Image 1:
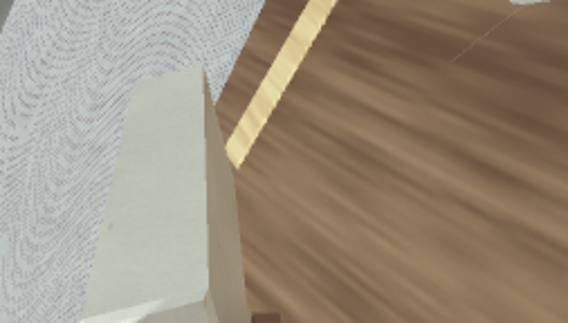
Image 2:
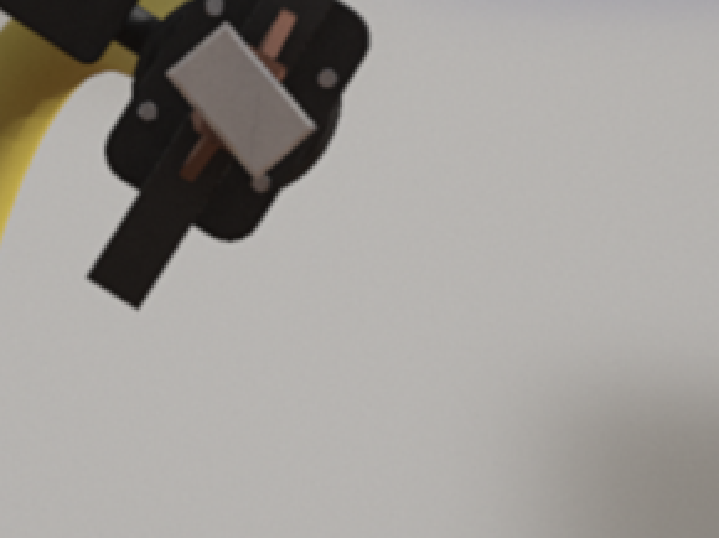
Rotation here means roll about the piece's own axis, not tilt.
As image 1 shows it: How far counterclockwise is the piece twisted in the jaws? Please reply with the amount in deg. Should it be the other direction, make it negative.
17
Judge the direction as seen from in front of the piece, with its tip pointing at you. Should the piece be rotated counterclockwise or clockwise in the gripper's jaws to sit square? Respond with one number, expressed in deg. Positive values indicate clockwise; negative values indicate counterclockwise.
-17
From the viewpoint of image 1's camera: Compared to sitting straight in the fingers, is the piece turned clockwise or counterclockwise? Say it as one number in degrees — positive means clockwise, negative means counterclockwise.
-17
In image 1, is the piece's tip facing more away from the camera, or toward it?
Away
